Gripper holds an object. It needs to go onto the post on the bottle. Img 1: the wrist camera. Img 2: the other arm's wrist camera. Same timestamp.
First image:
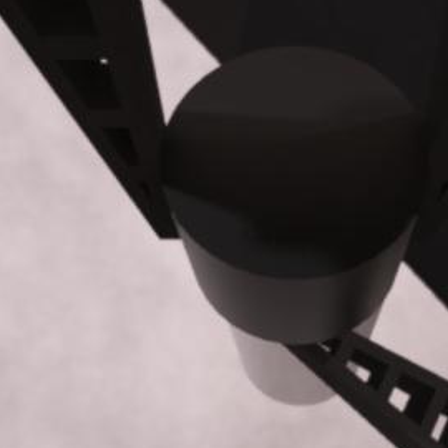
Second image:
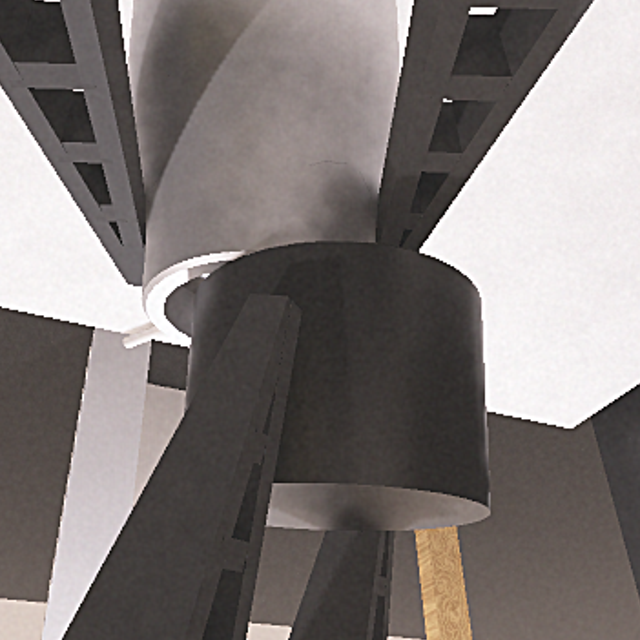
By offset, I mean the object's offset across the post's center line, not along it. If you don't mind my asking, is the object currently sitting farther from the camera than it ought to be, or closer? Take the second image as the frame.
closer
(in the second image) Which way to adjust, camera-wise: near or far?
Far.
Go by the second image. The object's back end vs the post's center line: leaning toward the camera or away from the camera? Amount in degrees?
away, 1.0°
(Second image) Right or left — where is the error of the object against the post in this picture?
Right
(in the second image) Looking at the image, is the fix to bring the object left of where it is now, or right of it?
The fix is to bring it left.
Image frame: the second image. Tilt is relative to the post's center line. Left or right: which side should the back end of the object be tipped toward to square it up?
Right
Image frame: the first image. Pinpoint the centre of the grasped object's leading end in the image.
[296, 245]
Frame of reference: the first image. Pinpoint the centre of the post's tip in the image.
[304, 195]
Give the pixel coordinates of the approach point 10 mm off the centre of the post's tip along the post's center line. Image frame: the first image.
[304, 169]
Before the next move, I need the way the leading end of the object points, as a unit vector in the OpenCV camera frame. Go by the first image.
[-0.01, 0.29, 0.96]
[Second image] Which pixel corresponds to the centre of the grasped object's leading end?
[334, 312]
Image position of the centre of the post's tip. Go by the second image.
[259, 315]
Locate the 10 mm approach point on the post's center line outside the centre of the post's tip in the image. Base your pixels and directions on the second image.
[257, 374]
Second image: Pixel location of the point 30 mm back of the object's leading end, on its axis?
[330, 507]
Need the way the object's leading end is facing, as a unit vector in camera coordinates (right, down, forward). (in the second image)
[0.05, -0.96, 0.28]
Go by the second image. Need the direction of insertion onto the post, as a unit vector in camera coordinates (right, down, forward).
[0.02, -0.95, 0.30]
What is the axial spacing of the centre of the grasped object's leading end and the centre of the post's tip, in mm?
1.0 mm
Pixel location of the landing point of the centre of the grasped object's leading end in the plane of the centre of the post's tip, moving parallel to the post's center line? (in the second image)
[334, 306]
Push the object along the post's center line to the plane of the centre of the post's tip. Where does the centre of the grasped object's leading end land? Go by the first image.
[296, 247]
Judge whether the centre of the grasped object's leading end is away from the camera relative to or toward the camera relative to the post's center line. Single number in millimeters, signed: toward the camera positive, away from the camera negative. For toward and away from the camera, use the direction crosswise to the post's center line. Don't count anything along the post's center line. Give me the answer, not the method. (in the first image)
12.0
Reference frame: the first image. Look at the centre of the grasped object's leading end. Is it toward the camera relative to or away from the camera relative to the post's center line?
toward
